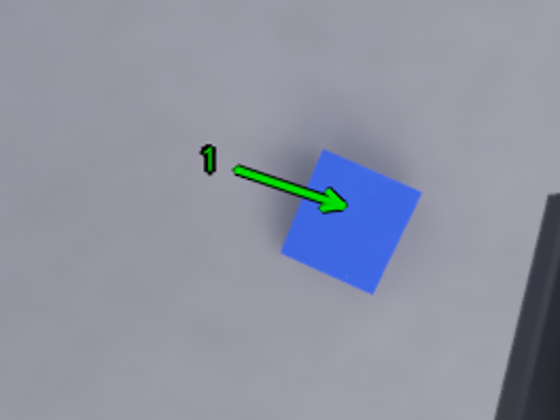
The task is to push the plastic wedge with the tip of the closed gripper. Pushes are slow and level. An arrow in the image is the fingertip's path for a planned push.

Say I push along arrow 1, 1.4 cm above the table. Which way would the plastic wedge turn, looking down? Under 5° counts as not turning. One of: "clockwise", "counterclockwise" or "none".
none
